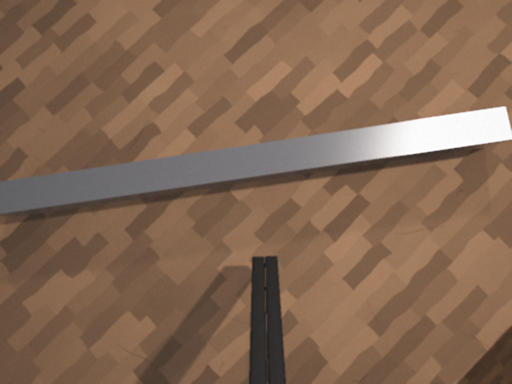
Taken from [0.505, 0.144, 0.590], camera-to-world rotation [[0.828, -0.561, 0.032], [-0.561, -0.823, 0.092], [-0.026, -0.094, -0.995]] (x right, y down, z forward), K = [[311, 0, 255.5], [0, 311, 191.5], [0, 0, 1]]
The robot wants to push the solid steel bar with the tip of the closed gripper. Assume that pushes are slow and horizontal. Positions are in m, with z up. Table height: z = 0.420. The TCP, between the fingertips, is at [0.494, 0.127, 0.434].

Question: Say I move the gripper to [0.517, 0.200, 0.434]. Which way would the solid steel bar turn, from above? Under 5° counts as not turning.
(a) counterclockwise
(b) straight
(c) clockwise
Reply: c
